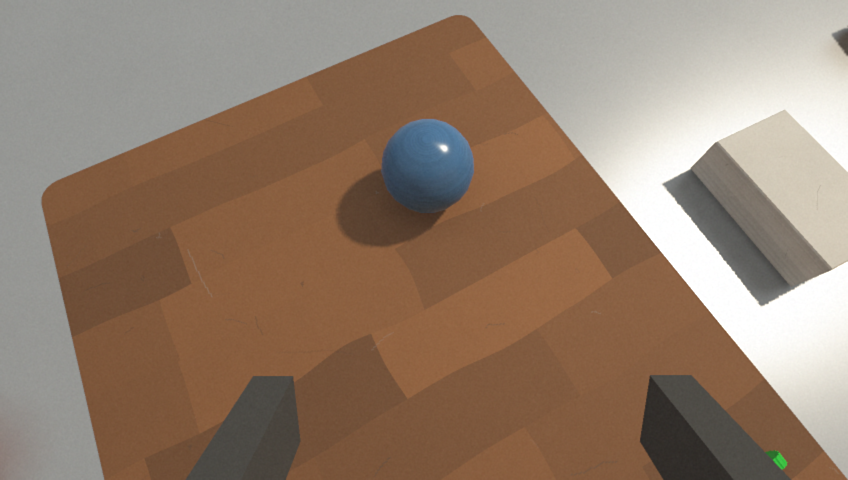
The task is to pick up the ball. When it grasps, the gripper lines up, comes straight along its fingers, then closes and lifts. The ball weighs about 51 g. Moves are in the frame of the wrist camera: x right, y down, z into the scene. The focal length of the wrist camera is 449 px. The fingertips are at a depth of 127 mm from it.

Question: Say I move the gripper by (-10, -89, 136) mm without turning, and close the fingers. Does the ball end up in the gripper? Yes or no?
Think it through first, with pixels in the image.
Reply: Open fingertips: (346, 168) and (512, 166)
Their height above the table: 30 mm
Way in: clear.
The fingers overlap it by 23 mm from their tips.
Width at the pads: 53 mm
Once gripped, the pads press on it about 15° from head-on.
Weight: about 51 g
Center of mass: (427, 166)
The pads can hold that.
Answer: Yes

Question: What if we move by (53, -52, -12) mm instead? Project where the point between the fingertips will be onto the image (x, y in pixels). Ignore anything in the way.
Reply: (681, 220)
